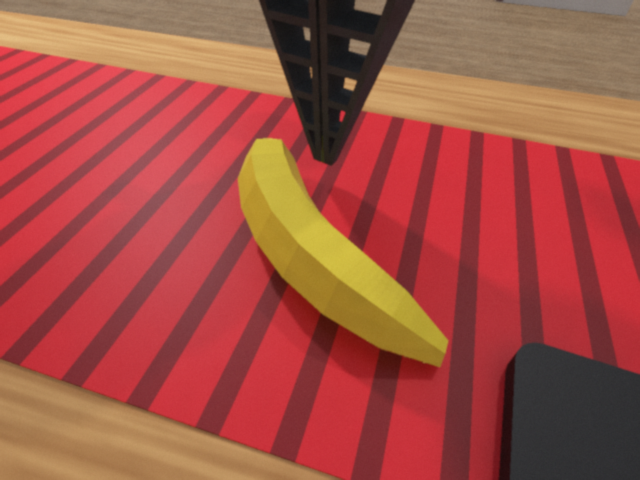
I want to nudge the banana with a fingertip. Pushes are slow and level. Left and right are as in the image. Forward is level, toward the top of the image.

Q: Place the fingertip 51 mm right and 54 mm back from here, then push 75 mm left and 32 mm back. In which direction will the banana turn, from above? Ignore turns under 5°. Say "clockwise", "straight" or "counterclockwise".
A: clockwise
